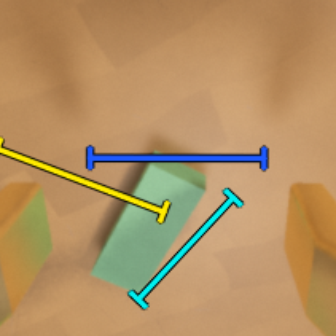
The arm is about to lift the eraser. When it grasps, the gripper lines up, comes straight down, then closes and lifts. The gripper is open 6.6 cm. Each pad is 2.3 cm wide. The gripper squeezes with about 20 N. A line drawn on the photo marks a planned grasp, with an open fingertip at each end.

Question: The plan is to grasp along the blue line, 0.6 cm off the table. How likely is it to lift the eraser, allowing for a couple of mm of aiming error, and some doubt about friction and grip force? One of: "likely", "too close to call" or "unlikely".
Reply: unlikely
